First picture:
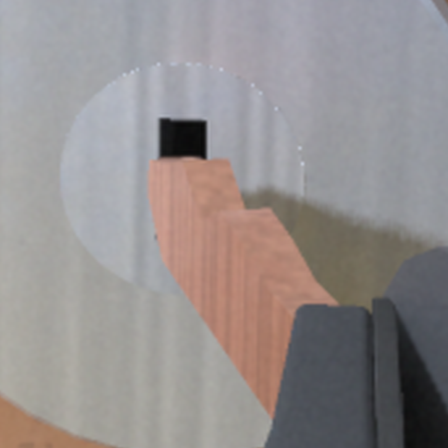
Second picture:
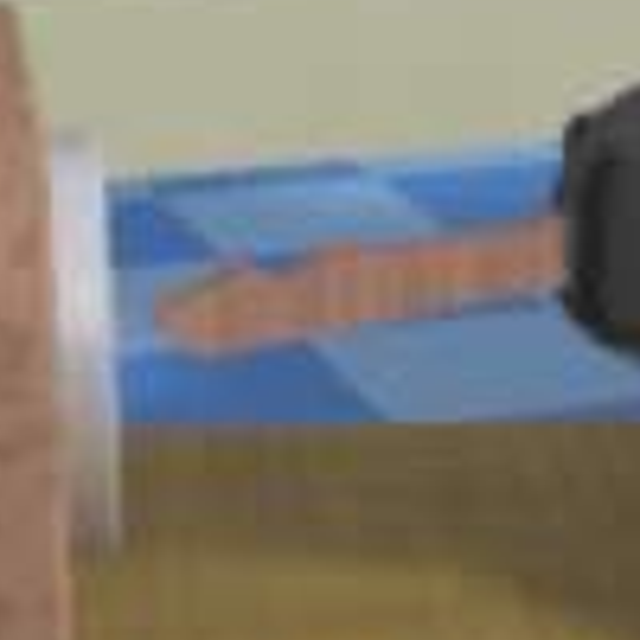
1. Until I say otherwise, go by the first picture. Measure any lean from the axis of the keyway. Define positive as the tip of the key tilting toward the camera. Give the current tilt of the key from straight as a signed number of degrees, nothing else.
-4.5
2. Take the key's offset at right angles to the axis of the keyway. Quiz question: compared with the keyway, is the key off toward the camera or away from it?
Toward it
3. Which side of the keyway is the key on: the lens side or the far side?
the lens side
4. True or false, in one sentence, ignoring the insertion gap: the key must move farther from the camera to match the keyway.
True, it must move farther from the camera.
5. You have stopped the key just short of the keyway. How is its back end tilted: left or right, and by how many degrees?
Right, 16.8°
